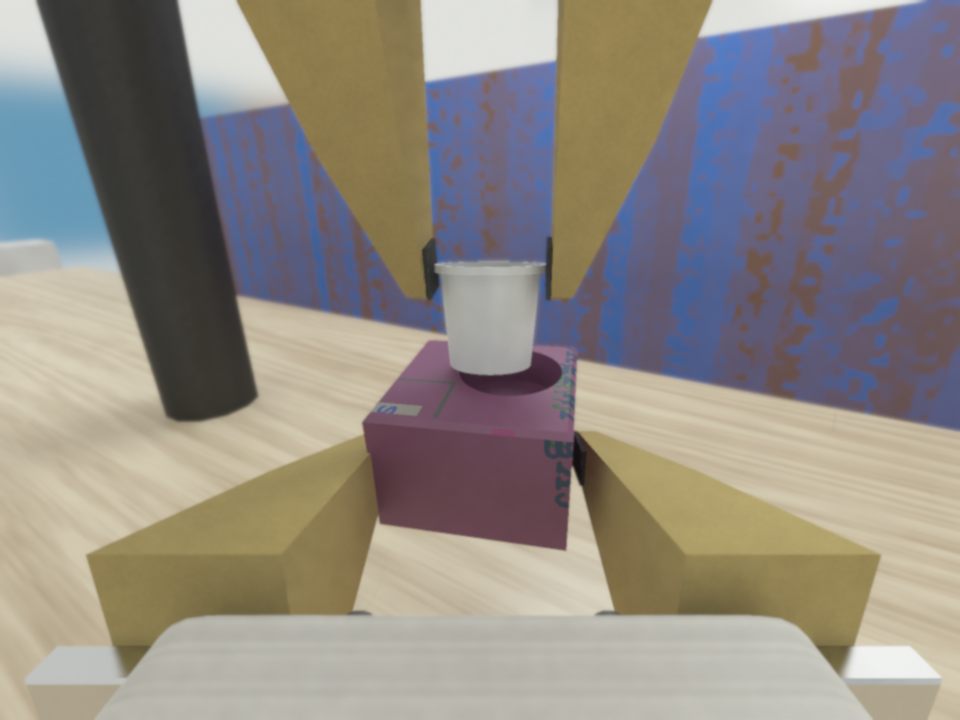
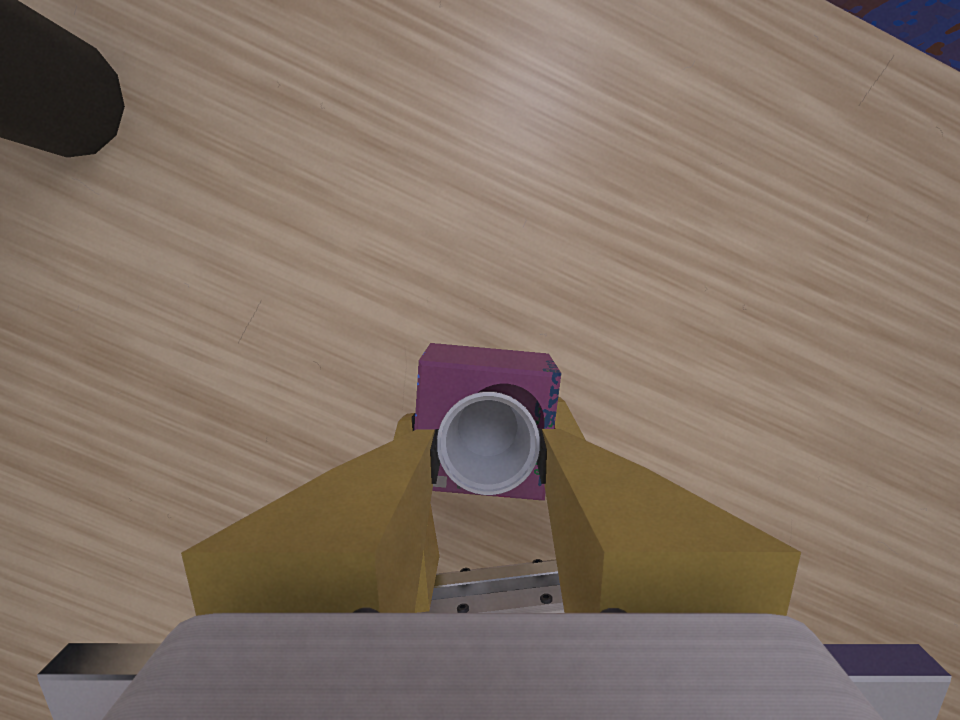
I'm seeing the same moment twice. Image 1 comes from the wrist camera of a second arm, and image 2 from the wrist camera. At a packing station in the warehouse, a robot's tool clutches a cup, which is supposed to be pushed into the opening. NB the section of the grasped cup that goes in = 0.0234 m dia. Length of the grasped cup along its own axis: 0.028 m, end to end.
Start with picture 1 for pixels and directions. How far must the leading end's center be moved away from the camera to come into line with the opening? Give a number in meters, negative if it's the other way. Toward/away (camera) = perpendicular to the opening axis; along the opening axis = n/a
-0.0002
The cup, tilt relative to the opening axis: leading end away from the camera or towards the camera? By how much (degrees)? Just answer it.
Towards, 11°
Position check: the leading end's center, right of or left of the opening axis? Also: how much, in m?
Left, 0.0058 m
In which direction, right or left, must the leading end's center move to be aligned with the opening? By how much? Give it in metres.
Right, 0.0058 m
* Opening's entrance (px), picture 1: (510, 370)
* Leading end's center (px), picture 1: (490, 363)
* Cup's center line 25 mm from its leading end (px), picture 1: (490, 276)
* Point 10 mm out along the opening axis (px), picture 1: (510, 338)
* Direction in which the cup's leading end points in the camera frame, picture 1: [0.00, 0.97, 0.25]
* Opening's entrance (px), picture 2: (503, 422)
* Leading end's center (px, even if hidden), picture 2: (487, 426)
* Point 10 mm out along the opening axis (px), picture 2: (504, 433)
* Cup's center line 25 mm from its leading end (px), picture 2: (488, 441)
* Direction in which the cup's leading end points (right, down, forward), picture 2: [0.00, -0.03, 1.00]
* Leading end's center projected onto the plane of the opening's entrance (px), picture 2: (487, 423)
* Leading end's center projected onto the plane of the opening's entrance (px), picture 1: (490, 370)
